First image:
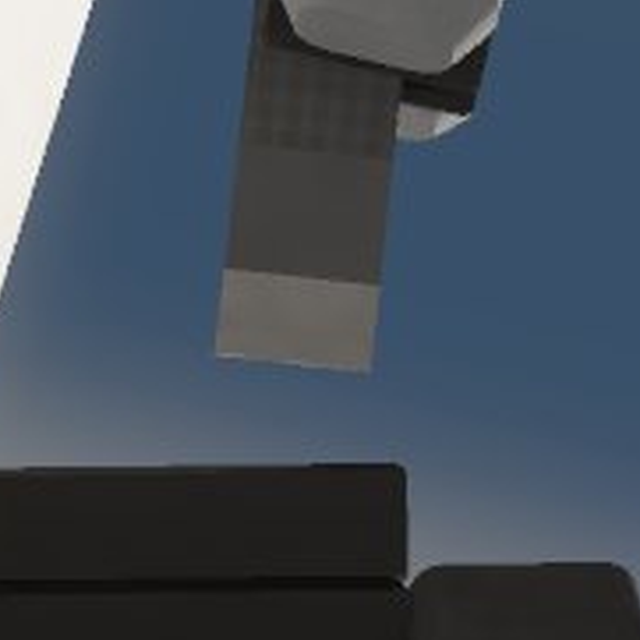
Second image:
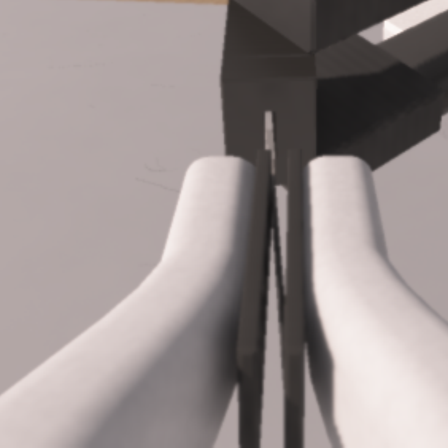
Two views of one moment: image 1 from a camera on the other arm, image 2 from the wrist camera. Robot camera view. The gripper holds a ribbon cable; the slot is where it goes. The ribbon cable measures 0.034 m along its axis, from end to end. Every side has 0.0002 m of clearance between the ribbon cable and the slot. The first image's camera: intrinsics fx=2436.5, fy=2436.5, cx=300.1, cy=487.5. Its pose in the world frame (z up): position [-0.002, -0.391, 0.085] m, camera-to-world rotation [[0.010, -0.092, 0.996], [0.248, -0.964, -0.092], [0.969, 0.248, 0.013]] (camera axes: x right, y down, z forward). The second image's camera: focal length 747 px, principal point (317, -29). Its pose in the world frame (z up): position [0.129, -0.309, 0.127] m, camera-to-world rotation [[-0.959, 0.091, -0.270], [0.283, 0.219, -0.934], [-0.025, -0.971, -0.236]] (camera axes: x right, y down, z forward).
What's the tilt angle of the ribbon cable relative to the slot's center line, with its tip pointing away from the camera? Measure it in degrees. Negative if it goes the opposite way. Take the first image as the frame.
3
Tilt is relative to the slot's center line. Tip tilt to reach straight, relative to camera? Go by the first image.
3° toward the camera.
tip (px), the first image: (292, 362)
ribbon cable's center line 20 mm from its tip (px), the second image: (276, 245)
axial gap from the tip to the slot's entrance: 5.7 mm
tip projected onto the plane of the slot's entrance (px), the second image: (268, 107)
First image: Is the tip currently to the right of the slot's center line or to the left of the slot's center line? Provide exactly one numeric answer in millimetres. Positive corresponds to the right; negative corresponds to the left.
4.9
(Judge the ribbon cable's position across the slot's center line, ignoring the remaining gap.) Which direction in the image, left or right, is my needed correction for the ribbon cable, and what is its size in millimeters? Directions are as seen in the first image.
Left, 4.9 mm
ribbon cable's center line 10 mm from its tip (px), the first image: (315, 153)
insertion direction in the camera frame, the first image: [0.02, 0.99, -0.14]
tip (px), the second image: (268, 136)
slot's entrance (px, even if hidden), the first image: (187, 484)
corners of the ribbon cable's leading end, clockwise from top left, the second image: (265, 111), (271, 111), (272, 159), (266, 160)
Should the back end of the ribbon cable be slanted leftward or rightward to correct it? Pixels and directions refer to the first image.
It should be slanted leftward.
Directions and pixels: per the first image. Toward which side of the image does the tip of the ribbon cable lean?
Left
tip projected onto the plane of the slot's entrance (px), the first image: (294, 483)
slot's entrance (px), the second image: (270, 136)
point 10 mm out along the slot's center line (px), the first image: (185, 273)
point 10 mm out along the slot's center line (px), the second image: (269, 189)
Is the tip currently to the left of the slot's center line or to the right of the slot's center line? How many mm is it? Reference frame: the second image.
0.2 mm left
